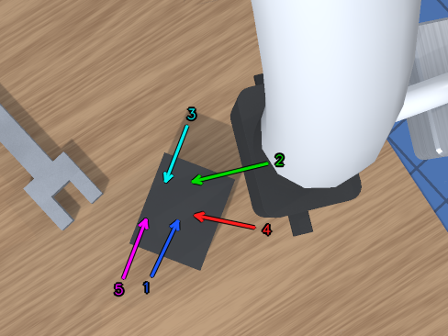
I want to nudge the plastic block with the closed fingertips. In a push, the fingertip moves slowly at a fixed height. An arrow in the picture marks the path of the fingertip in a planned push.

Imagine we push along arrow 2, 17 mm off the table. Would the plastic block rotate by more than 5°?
Yes.
